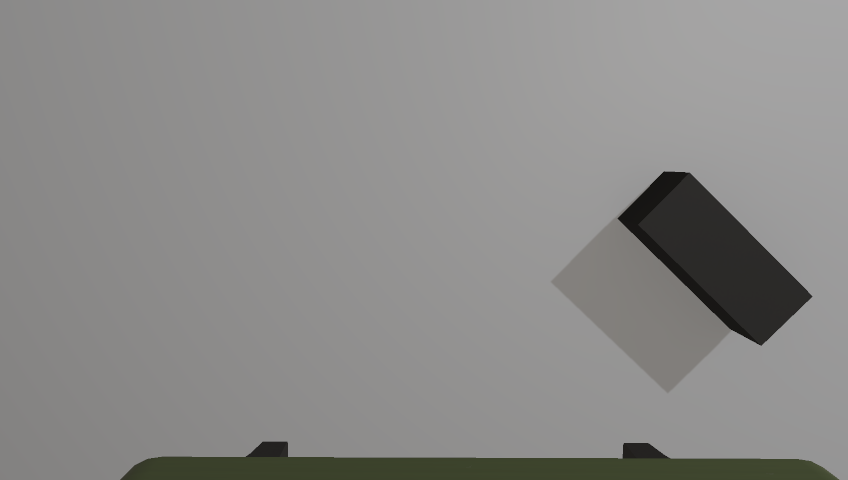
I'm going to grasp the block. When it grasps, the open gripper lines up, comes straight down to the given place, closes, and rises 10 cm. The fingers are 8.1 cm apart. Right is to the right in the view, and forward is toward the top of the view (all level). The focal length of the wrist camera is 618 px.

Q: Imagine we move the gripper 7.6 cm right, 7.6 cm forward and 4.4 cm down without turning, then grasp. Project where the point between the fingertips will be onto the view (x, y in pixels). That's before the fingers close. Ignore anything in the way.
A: [703, 138]

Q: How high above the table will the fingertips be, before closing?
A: 1.1 cm

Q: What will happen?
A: The fingers miss it, and close on air.

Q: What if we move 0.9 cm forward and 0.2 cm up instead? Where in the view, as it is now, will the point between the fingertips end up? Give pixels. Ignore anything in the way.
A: [456, 422]

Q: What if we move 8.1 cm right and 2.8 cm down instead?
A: [730, 406]

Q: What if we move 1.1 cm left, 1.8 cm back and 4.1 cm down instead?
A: [410, 445]

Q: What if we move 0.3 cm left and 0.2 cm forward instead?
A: [441, 444]
